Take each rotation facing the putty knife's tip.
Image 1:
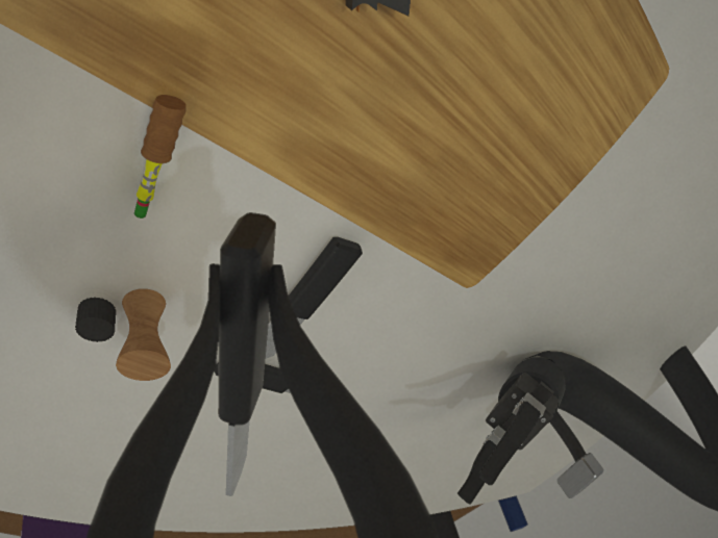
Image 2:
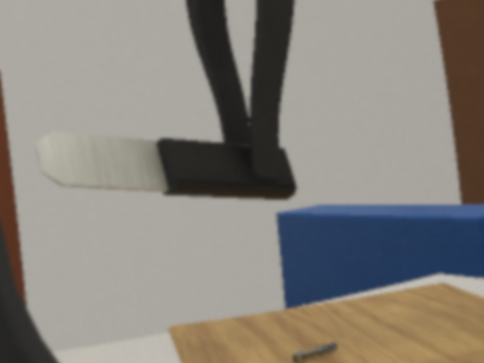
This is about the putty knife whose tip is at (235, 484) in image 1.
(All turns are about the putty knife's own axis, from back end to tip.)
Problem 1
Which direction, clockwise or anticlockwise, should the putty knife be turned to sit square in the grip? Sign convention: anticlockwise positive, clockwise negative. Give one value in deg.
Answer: -18
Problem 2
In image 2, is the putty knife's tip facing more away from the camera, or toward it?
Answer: toward
